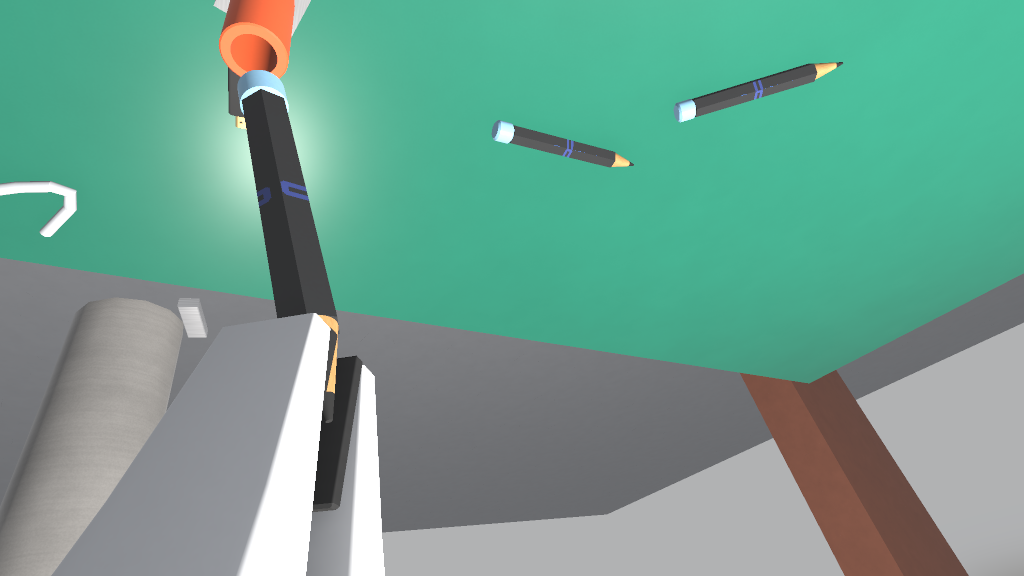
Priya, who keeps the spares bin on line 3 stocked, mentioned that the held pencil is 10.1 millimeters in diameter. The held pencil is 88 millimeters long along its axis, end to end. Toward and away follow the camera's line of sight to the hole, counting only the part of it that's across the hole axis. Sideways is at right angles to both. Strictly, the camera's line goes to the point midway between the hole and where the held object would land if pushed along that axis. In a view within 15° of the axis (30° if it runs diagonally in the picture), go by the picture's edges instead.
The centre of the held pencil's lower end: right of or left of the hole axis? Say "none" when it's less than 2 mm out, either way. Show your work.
Leading end at x=261, y=87, hole at x=254, y=55
Gap along the axis ≈ 14.6 mm
Pushed straight in, it lands at x=266, y=55
Its miss has a component of 12.1 px right
Scale that way ≈ 4.59 px/mm
Offset = 12.1 / 4.59 = 2.6 mm
Final answer: right
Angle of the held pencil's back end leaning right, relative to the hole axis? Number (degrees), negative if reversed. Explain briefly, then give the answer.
Leading end at x=261, y=87
50 mm back along its center line: x=291, y=237
If it were straight, that would be at x=235, y=243
The difference has a component of 53.4 px right
At about 6.1 px/mm, that's 53.4 / 6.1 = 8.8 mm
Its back end leans asin(8.8 / 50) = 10° that way, so its leading end points left
Final answer: 10
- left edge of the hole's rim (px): x=230, y=46
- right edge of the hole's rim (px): x=277, y=63
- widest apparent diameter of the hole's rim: 50 px
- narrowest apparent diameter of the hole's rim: 37 px
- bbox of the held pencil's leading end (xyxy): [241, 71, 279, 103]
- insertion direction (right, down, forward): [-0.19, -0.80, 0.57]
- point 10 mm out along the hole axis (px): x=250, y=76
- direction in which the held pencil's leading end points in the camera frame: [-0.37, -0.77, 0.52]
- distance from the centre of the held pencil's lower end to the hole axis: 2.8 mm
